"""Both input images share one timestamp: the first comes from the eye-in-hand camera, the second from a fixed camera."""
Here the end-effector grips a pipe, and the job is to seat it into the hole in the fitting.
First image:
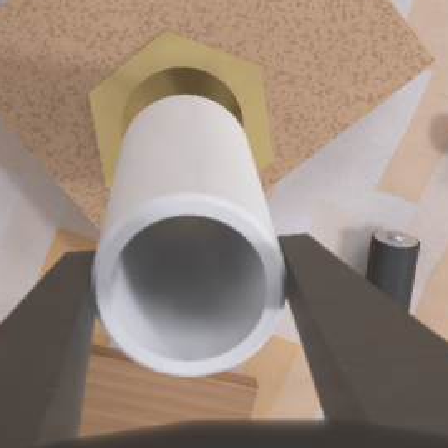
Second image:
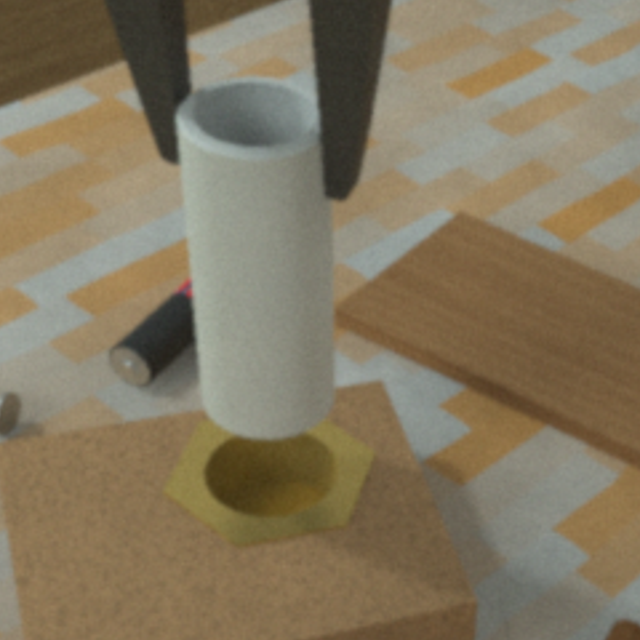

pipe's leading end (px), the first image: (184, 157)
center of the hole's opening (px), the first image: (181, 127)
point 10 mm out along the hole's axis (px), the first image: (182, 136)
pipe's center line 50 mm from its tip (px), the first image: (187, 228)
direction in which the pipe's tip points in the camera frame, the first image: [0.02, -0.22, 0.98]
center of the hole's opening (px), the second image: (271, 471)
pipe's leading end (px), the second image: (269, 395)
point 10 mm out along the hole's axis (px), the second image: (269, 441)
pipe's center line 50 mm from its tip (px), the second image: (260, 224)
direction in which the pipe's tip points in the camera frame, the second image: [-0.13, 0.71, 0.69]
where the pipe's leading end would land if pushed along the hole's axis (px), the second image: (273, 467)
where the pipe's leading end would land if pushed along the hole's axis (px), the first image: (182, 132)
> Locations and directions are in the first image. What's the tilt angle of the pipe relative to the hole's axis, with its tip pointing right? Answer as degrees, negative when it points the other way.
1
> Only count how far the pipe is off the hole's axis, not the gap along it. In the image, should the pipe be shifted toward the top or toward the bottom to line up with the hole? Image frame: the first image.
Toward the top
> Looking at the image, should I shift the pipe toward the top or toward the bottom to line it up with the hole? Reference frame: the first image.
Shift it toward the top of the image.
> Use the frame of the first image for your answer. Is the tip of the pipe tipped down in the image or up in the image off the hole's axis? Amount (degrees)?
down, 1 degree
